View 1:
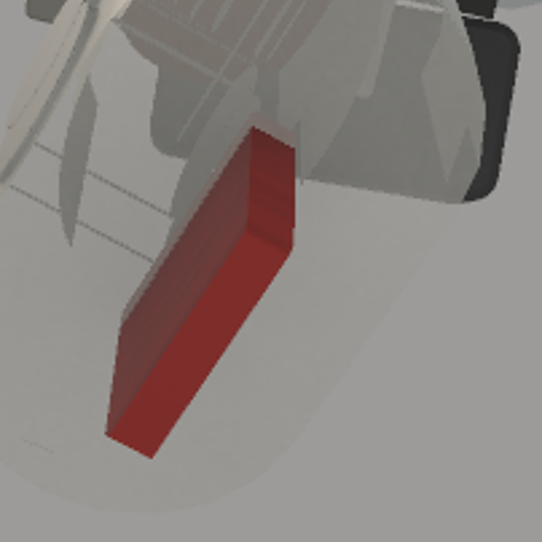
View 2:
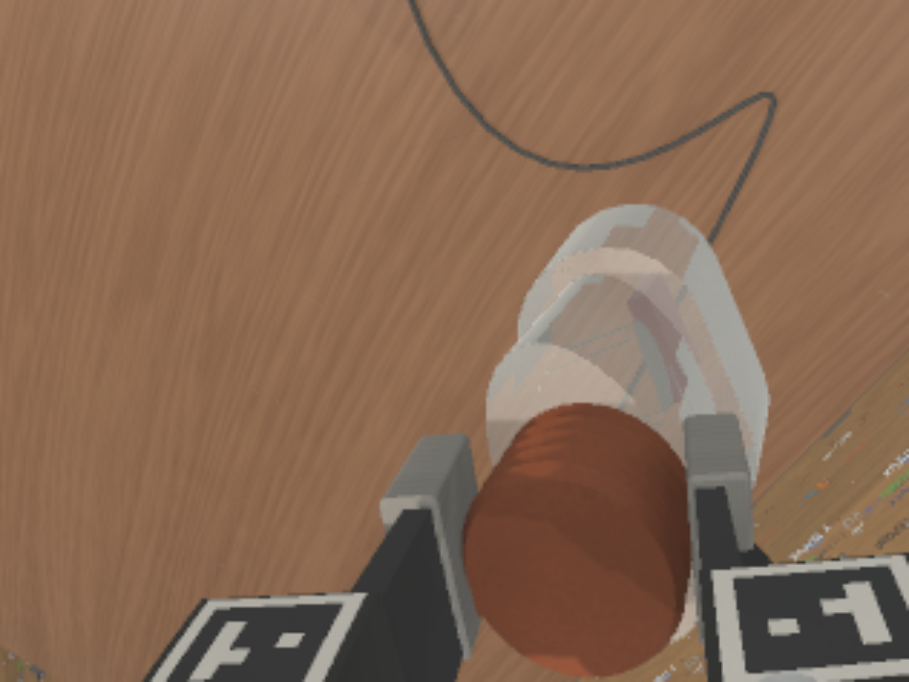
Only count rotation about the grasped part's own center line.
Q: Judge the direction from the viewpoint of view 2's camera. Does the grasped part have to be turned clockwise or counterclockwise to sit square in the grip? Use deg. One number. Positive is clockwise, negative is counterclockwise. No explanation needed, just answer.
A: 19
